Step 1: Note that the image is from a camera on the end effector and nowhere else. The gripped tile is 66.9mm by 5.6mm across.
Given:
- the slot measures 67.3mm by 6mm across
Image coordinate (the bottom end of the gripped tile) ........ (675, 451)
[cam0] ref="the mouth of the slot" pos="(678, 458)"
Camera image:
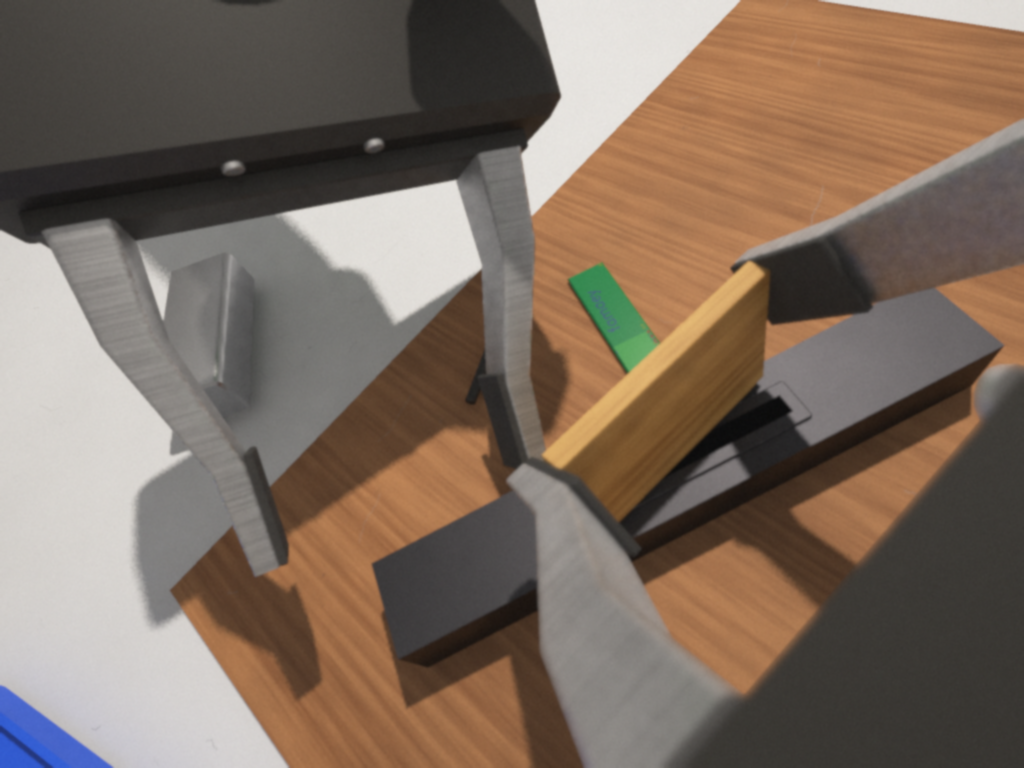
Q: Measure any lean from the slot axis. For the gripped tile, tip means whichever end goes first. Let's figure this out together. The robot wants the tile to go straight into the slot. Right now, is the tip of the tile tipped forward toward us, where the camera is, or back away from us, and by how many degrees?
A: Forward toward us, 5 degrees.
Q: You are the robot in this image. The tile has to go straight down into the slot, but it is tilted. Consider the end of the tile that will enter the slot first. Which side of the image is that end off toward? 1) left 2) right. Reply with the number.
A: 2
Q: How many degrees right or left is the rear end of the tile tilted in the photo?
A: 3° left.
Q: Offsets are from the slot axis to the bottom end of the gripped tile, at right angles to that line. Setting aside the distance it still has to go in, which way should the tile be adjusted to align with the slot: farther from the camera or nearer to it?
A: Nearer
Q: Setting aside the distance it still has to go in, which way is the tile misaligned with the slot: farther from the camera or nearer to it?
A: Farther
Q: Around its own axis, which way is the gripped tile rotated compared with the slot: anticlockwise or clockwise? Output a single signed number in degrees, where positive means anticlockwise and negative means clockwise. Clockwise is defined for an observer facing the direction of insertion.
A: +18
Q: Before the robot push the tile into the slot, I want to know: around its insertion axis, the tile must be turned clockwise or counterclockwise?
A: Clockwise
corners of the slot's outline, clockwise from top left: (564, 505), (779, 394), (793, 411), (574, 524)
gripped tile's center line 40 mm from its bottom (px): (661, 364)
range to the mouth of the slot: 17.0 cm
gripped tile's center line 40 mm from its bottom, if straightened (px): (672, 376)
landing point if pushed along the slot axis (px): (675, 454)
